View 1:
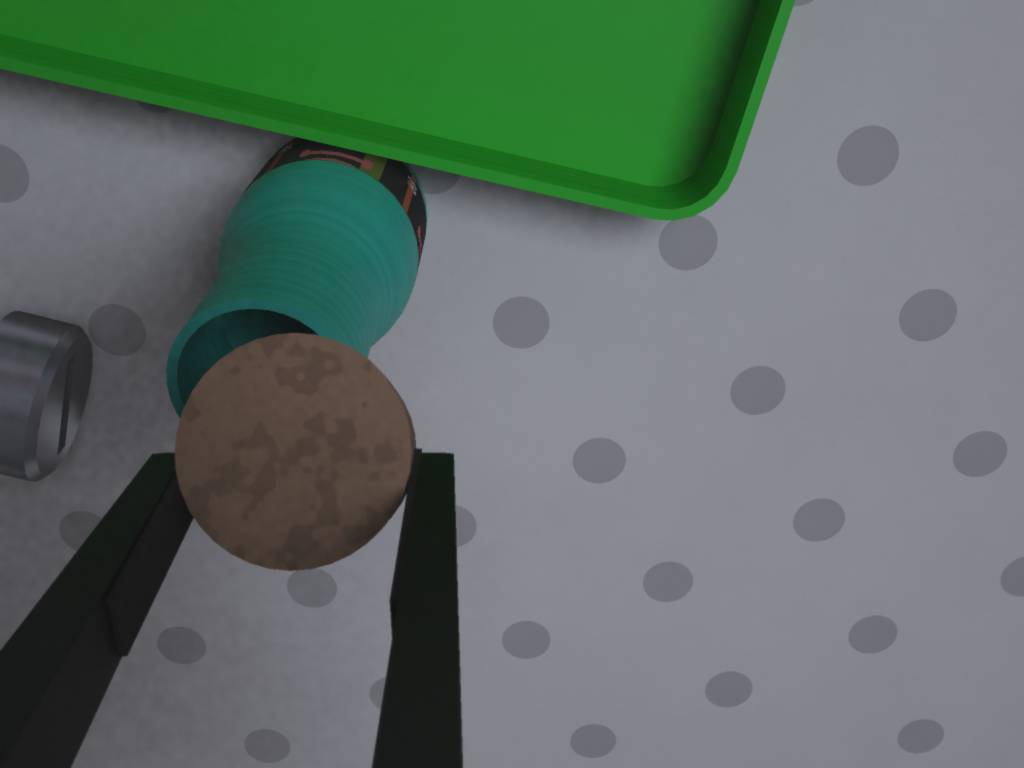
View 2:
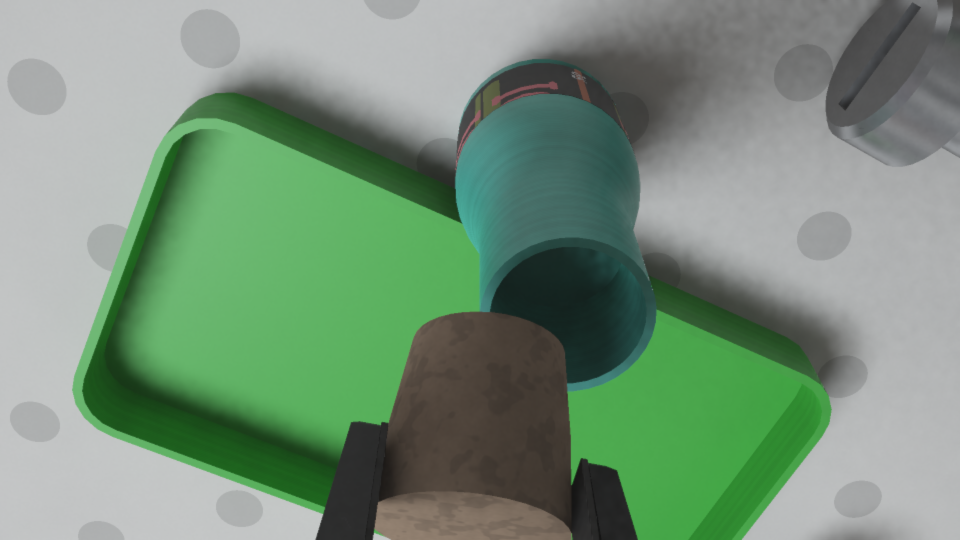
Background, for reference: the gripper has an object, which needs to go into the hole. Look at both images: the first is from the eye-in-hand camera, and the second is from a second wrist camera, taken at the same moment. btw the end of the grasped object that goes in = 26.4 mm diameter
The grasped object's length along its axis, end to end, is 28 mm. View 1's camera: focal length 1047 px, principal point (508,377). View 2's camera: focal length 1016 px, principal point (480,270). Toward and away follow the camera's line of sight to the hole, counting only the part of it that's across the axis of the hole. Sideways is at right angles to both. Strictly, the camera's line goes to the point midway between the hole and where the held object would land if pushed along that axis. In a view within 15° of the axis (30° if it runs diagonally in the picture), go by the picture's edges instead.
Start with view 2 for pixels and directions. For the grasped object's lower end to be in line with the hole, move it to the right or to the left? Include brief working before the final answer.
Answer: Leading end at (488,350), hole at (567,317)
Gap along the axis ≈ 18.0 mm
Pushed straight in, it lands at (487,294)
Its miss has a component of 77.9 px to the left
Scale that way ≈ 5.95 px/mm
Offset = 77.9 / 5.95 = 13.1 mm
So: right

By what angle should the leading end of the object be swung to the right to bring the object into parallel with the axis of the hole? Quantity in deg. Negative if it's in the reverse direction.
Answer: -9

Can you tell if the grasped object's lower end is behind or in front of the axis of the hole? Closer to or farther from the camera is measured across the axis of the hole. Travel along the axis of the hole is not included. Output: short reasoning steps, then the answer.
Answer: View 2: leading end at (488,350), hole at (567,317)
View 1: leading end at (334,451), hole at (261,386)
Let g be the gap along the axis, d the offset away from view 2's camera, and s the offset to the right in view 2
s ≈ -13.1 mm
In view 2 it looks 3.1 mm out along the axis: 0.5 g + 0.86 d + 0.07 s = 3.1
In view 1 it looks 4.3 mm out along the axis: 0.5 g - 0.6 d + 0.62 s = 4.3
Solving: g = 17.9 mm, d = -5.8 mm
So: in front

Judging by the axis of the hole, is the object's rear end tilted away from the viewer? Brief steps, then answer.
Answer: Leading end at (488,350)
20 mm back along its center line: (475,475)
If it were straight, that would be at (489,429)
The difference has a component of 57.6 px away from the viewer
At about 5.91 px/mm, that's 57.6 / 5.91 = 9.7 mm
Its rear end leans asin(9.7 / 20) = 29° that way, so its leading end points toward the viewer
So: yes
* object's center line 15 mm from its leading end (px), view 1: (314,451)
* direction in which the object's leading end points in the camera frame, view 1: [0.01, 0.07, 1.00]
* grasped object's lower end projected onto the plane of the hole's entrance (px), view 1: (351,393)
